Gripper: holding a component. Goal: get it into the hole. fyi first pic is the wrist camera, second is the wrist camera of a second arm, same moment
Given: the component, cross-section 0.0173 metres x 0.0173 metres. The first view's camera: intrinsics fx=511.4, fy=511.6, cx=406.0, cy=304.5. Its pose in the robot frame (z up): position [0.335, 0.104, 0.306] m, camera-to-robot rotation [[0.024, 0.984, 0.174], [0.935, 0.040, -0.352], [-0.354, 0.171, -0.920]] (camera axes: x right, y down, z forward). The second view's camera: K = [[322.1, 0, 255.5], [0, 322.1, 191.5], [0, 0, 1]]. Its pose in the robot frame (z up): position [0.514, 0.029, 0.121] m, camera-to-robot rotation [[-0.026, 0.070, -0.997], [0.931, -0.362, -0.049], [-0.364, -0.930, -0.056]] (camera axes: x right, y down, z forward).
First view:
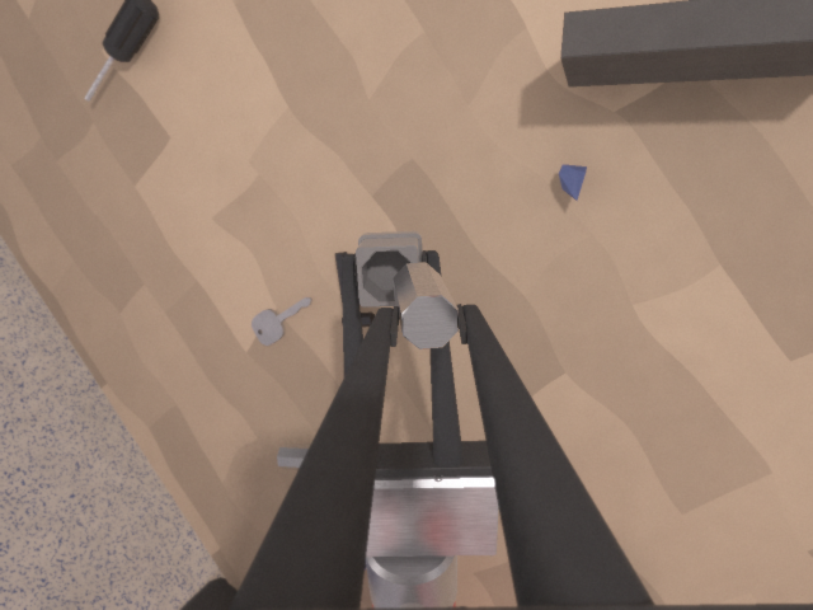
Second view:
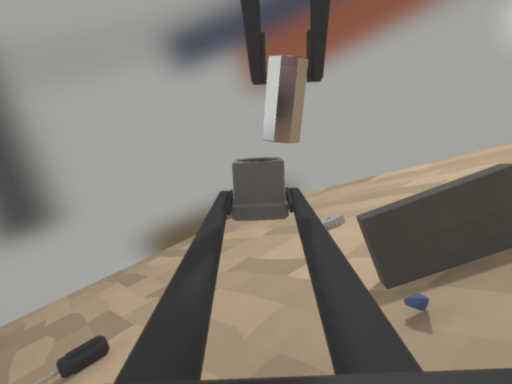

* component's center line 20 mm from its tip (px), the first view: (423, 304)
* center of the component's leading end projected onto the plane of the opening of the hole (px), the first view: (417, 279)
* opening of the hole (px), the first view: (388, 277)
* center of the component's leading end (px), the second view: (280, 140)
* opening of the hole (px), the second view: (257, 159)
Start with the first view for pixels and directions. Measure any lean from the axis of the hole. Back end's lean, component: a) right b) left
a
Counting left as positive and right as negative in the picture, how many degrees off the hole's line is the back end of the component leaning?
-7°
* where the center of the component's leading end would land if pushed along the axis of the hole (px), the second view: (280, 158)
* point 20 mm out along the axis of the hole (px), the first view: (384, 291)
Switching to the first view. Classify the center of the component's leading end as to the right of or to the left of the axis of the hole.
right
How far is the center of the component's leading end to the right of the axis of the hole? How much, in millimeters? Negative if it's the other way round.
11.1
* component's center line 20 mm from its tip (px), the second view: (284, 96)
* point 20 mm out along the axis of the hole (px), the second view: (255, 116)
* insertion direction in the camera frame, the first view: [0.03, -0.29, 0.96]
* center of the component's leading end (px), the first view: (416, 285)
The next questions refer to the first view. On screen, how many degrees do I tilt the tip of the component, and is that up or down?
3°, down
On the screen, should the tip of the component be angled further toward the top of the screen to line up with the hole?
No
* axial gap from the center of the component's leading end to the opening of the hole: 8.5 mm
